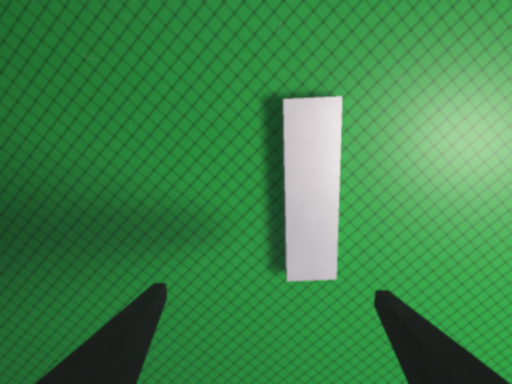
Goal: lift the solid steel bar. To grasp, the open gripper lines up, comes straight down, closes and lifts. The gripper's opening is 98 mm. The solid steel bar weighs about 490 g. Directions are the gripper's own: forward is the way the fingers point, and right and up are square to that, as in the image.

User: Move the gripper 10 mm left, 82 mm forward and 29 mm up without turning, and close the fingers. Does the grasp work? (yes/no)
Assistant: no

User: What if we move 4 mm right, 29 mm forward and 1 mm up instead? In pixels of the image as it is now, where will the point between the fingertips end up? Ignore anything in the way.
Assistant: [275, 260]

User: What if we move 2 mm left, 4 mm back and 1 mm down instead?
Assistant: [267, 300]

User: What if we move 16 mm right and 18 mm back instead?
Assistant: [311, 320]

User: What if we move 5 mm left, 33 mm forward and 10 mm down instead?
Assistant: [258, 273]
